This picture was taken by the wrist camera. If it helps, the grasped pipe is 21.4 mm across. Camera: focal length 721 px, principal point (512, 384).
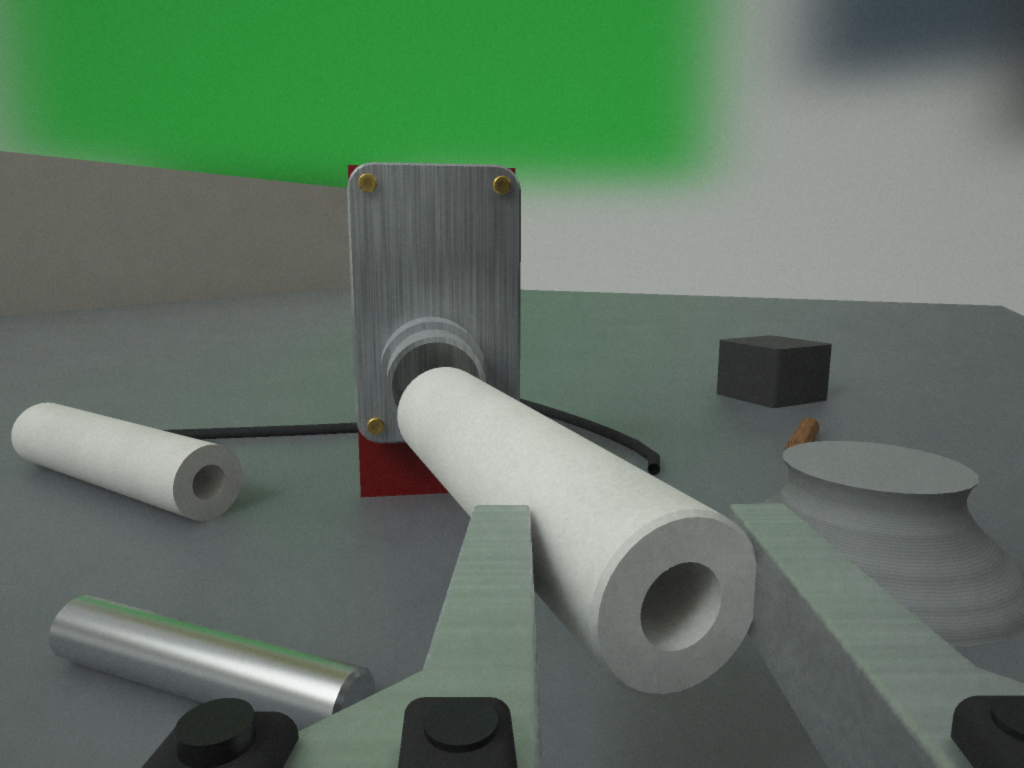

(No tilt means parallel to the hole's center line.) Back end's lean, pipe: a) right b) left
a

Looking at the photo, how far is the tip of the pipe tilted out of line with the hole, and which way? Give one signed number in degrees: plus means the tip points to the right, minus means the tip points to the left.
-12°

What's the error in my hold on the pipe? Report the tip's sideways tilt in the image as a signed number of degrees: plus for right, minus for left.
-12°

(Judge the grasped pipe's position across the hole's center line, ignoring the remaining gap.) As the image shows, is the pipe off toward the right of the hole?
Yes

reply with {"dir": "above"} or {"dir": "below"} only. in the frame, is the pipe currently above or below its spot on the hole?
{"dir": "below"}
